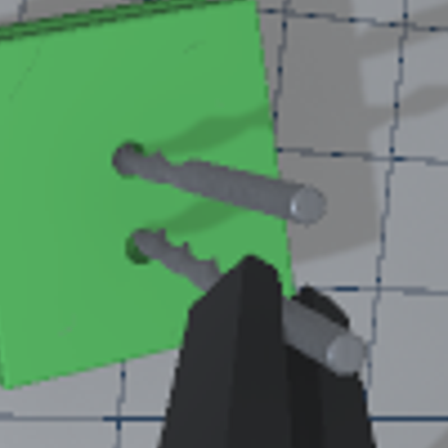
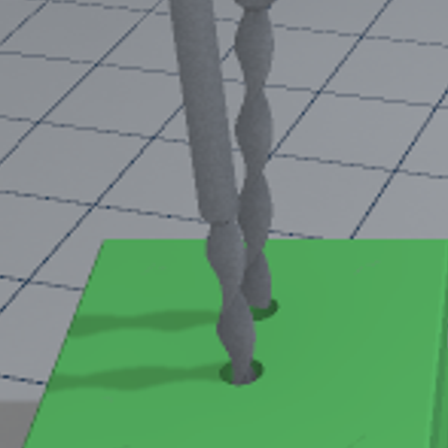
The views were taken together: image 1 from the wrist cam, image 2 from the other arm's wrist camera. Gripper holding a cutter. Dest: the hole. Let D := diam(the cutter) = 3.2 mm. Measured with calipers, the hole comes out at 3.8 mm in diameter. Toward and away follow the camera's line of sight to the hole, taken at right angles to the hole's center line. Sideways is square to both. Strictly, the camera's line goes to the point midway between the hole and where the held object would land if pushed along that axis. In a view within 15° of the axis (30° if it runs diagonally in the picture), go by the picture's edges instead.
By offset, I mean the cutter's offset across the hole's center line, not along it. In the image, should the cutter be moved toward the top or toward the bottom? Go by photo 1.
Bottom

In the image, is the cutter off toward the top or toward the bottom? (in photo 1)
Top

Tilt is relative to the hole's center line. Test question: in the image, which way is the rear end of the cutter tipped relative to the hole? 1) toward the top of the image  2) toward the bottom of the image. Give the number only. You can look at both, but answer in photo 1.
2

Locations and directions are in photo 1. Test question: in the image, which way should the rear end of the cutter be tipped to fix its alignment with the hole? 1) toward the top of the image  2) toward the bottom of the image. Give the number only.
1

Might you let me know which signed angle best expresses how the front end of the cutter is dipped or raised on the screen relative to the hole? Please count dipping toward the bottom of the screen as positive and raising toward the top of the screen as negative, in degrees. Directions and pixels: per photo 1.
-4°

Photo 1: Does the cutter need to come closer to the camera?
No.

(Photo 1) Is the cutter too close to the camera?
Yes.

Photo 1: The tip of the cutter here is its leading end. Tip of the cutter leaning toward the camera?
No

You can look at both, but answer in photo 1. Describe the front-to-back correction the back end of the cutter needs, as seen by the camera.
Leaning away from the camera

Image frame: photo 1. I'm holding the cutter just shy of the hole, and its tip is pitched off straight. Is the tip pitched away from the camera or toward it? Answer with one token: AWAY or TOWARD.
AWAY
